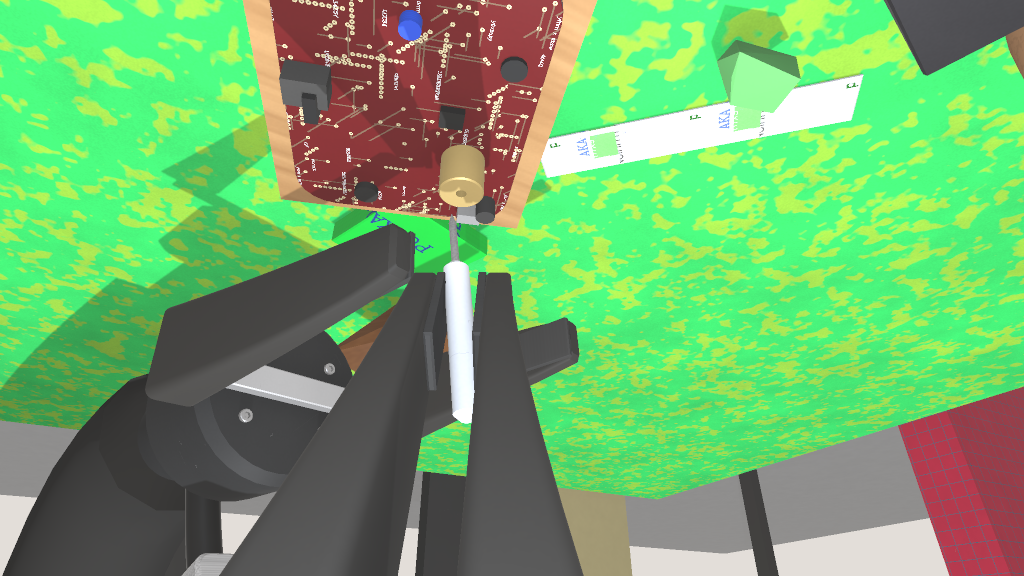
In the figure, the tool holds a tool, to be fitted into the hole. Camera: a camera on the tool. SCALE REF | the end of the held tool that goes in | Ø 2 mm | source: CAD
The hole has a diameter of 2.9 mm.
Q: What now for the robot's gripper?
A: Swing the tool's rear end 6° left and 2° away from the camera, pivoting on its tip. Move the tool 2 mm right and 1 mm away from the camera. Then guide it straight in.

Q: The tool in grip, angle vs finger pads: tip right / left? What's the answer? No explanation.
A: Left

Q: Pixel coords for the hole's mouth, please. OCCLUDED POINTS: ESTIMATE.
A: (461, 193)

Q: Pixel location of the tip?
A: (451, 214)

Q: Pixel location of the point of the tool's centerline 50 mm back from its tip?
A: (465, 390)

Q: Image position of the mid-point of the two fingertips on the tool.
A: (463, 297)

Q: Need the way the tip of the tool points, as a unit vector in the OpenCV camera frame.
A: [-0.11, -0.84, 0.53]

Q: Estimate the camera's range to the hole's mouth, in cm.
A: 16.6 cm

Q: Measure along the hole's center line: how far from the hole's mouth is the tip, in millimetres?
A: 8 mm

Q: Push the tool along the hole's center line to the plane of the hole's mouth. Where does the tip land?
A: (453, 190)

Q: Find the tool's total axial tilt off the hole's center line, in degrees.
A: 7°
